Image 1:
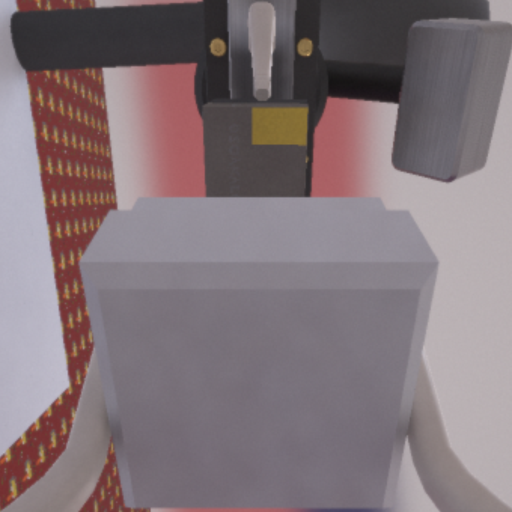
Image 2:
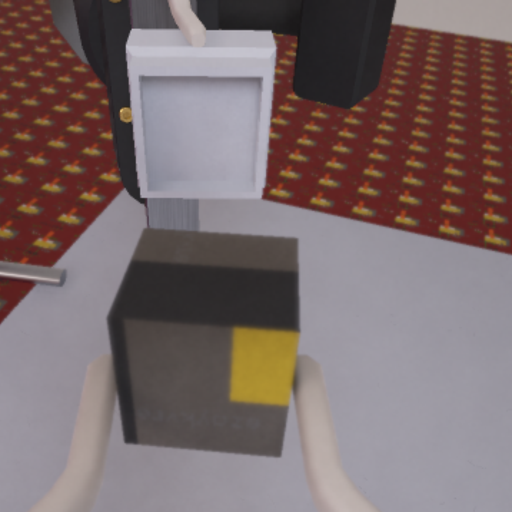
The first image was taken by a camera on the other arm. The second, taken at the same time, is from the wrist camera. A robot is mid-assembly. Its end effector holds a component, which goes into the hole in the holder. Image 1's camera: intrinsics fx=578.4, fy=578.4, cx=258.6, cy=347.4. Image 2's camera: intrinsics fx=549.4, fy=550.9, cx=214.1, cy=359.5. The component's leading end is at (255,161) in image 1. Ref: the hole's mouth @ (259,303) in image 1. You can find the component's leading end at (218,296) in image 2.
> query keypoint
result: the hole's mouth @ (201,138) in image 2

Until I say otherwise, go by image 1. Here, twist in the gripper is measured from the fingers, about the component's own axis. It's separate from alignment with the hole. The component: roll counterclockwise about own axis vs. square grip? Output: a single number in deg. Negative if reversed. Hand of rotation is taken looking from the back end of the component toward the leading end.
0
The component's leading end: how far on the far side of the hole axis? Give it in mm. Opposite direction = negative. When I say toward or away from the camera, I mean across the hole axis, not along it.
-3
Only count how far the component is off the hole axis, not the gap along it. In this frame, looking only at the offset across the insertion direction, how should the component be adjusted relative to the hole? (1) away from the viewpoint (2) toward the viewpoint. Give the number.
1
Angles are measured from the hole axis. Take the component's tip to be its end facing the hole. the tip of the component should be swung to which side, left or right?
right
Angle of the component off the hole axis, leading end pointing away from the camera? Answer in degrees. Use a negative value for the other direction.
-6
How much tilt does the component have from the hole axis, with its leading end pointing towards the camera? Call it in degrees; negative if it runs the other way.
6
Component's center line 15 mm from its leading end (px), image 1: (259,151)
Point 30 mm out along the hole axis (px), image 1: (259,223)
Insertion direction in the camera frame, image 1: [0.00, 0.56, -0.83]
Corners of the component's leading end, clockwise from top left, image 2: (144,227), (297,237), (282,355), (153,345)
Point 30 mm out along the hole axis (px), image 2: (200,203)
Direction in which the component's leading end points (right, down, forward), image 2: [0.10, -0.66, 0.75]
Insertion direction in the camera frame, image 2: [-0.01, -0.71, 0.71]
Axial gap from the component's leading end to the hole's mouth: 58 mm
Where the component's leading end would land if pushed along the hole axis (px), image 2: (214,142)
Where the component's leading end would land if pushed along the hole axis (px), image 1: (252,282)
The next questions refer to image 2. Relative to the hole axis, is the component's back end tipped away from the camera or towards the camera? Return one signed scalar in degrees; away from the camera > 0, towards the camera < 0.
-4
